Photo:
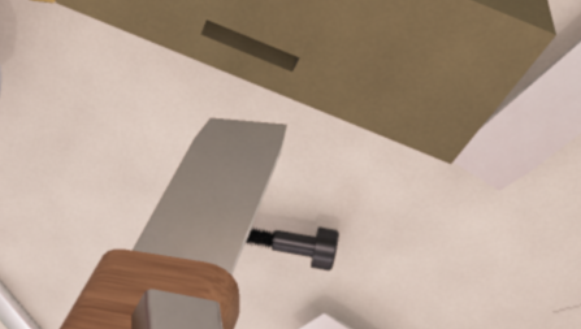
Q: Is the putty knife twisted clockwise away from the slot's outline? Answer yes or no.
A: No

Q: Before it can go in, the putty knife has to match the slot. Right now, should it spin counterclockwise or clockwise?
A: clockwise

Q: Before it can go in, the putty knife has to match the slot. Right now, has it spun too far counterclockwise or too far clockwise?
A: counterclockwise

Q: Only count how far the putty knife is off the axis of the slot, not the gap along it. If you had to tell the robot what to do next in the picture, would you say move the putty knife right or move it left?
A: I'd say move it left.

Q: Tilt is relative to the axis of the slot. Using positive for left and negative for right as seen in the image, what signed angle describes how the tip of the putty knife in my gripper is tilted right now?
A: -6°

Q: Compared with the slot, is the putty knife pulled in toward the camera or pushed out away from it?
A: Pushed out

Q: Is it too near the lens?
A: No

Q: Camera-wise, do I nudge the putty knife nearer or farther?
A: nearer
